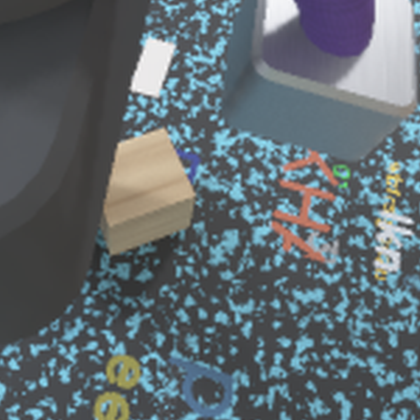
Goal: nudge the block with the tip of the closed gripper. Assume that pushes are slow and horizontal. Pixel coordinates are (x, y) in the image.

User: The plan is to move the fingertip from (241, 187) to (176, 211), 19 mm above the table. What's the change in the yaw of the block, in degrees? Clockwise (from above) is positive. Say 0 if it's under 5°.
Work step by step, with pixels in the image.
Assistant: In the image, it goes mostly left.
The center of mass is at (137, 192). Projected to the push's height, it's at (137, 187).
The push's line passes below the center of mass.
Pushing left, below the center of mass, turns it clockwise.
Answer: 35
